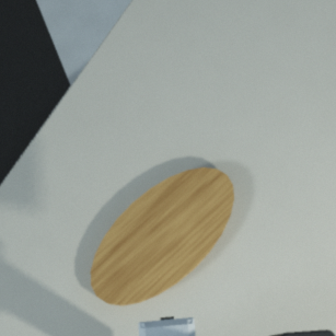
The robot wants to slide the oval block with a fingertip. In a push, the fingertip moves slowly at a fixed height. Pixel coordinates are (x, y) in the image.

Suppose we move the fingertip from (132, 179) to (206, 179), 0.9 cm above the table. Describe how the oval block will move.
It slides, and turns clockwise by about 20° (seen from above).
